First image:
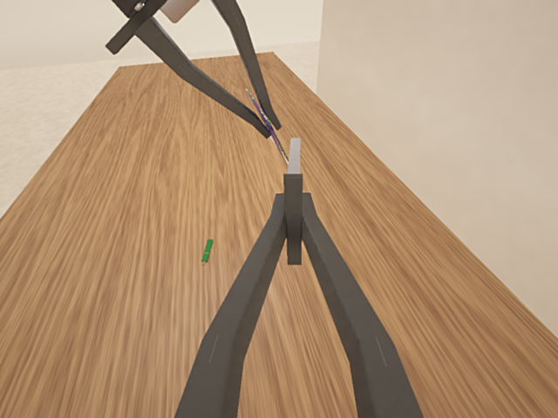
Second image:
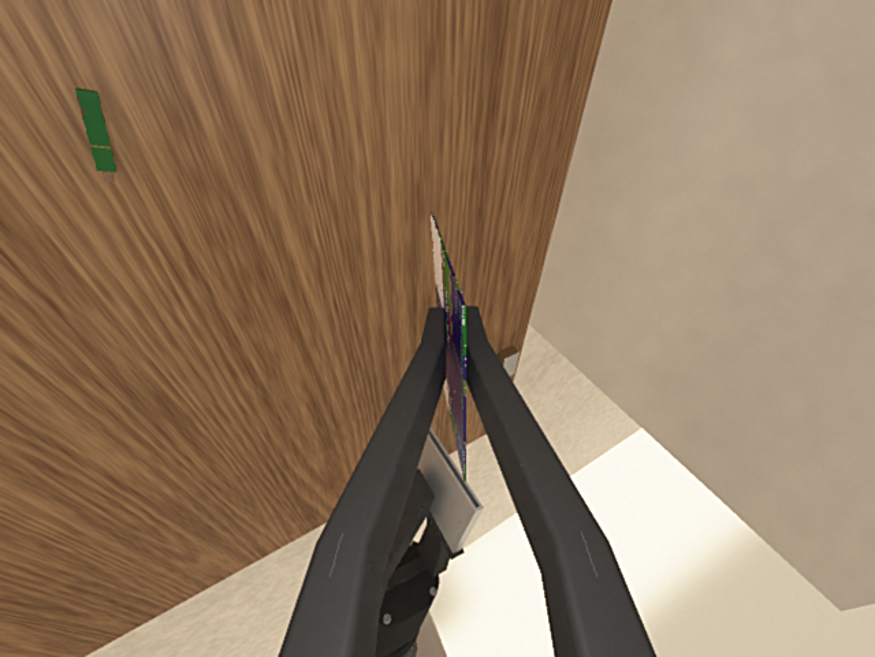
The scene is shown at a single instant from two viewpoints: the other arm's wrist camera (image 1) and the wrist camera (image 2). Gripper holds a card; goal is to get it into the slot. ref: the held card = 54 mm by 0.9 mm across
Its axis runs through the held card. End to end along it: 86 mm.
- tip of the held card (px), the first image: (286, 156)
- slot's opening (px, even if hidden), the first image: (295, 183)
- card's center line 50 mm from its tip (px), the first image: (268, 129)
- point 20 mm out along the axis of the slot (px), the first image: (296, 165)
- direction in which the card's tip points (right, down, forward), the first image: [0.27, 0.62, -0.74]
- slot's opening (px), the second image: (446, 458)
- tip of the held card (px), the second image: (452, 423)
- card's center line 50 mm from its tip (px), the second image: (448, 340)
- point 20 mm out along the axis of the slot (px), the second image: (457, 430)
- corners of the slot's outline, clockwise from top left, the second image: (418, 418), (421, 418), (479, 505), (475, 507)
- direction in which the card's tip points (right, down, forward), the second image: [0.05, 0.75, 0.66]
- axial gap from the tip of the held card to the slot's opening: 29.5 mm
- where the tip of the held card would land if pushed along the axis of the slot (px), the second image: (435, 466)
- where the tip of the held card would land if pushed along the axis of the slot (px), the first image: (283, 180)

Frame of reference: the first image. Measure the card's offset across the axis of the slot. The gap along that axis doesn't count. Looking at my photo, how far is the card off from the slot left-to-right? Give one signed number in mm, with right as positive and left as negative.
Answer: -7.8 mm

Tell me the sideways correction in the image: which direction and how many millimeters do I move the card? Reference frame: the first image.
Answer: Right, 7.8 mm

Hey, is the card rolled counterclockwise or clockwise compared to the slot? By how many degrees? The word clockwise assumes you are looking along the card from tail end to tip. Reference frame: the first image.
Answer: clockwise, 21°

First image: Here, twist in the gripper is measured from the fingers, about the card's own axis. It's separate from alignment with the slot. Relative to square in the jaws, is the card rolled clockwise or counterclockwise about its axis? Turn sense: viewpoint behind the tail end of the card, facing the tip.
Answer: counterclockwise

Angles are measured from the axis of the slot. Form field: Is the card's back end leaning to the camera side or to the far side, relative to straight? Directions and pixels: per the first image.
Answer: The back end leans 3° to the far side.

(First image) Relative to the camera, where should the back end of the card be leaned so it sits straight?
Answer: Toward the camera

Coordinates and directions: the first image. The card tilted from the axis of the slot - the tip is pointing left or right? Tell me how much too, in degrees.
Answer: right, 20°

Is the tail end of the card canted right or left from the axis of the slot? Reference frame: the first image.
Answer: left

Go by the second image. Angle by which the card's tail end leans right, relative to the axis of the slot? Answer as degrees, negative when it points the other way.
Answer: -14
